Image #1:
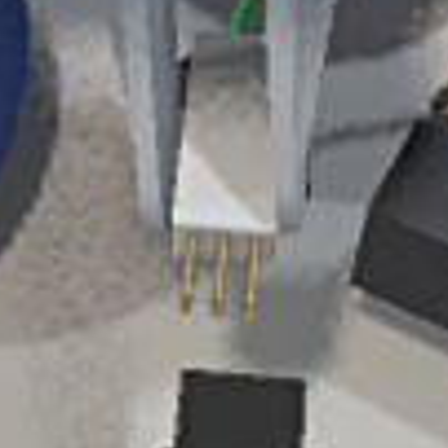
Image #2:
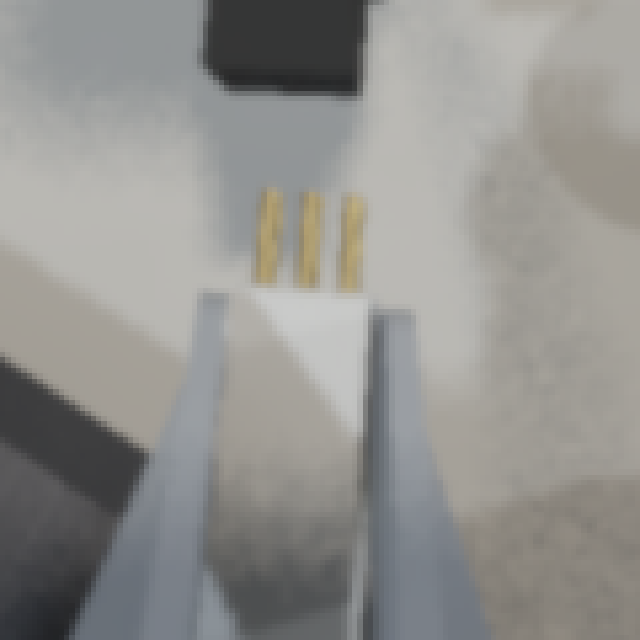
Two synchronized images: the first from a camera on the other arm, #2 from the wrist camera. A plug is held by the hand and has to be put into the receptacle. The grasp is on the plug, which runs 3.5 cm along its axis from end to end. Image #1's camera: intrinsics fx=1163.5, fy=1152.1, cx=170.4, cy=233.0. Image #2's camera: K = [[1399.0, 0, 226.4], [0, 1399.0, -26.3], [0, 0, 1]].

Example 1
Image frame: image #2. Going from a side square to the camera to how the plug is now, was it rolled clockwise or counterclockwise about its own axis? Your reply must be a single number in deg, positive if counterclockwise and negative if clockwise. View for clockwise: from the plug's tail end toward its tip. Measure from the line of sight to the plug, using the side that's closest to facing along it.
+9
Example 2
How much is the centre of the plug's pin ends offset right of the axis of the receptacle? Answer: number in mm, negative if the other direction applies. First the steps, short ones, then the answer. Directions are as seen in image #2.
Tip at [313, 194], receptacle at [282, 85]
Gap along the axis ≈ 9.2 mm
Pushed straight in, it lands at [321, 88]
Its miss has a component of 38.8 px right
Scale that way ≈ 11.6 px/mm
Offset = 38.8 / 11.6 = 3.3 mm
Answer: +3.3
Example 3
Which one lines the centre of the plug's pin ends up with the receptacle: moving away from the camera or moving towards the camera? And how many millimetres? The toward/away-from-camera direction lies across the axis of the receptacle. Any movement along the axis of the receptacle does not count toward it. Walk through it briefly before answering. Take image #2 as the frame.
Image #2: tip at [313, 194], receptacle at [282, 85]
Image #1: tip at [217, 308], receptacle at [241, 388]
Let g be the gap along the axis, d the offset away from image #2's camera, and s the offset to the right in image #2
s ≈ 3.3 mm
In image #2 it looks 9.0 mm out along the axis: 0.98 g + 0.2 d = 9.0
In image #1 it looks 8.4 mm out along the axis: 0.93 g - 0.36 d - 0.05 s = 8.4
Solving: g = 9.2 mm, d = 0.0 mm
Answer: 0.0 mm
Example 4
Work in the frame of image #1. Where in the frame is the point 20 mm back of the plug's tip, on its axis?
[231, 155]
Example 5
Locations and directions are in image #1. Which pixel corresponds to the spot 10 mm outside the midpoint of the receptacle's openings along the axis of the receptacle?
[248, 303]
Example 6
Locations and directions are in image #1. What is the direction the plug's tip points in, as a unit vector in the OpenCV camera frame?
[-0.10, 0.87, -0.48]
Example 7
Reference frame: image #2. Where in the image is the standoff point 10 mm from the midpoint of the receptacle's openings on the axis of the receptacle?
[273, 200]
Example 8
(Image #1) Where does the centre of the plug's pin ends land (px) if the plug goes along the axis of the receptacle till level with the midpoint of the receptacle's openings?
[210, 387]
